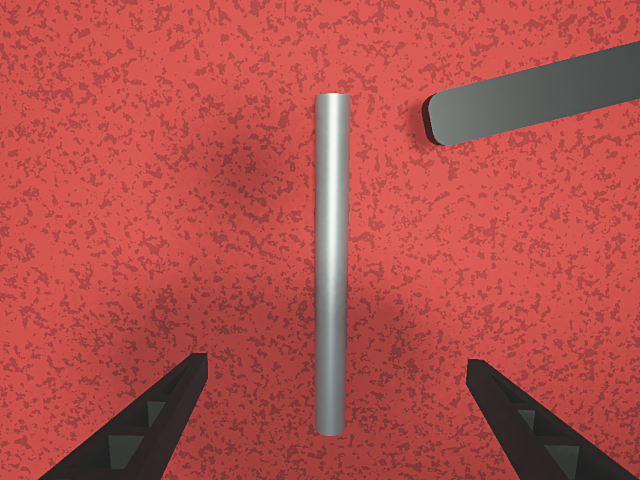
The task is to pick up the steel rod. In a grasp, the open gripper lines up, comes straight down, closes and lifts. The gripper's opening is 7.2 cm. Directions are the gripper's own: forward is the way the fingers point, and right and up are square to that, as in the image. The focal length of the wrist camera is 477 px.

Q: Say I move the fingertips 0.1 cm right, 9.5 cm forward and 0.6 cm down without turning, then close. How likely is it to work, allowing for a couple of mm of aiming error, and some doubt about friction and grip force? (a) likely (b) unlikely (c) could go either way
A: b

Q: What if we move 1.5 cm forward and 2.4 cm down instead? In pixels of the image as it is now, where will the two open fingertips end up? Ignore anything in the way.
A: [220, 415] and [446, 420]

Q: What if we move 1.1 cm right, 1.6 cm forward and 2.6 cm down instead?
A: [256, 418] and [480, 423]

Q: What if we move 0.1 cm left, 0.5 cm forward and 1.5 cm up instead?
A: [207, 306] and [461, 312]

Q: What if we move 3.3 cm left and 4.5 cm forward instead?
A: [148, 307] and [342, 312]

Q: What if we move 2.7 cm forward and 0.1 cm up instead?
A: [227, 324] and [442, 329]

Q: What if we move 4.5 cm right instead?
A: [369, 369] and [628, 375]

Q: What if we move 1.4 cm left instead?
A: [156, 363] and [415, 369]
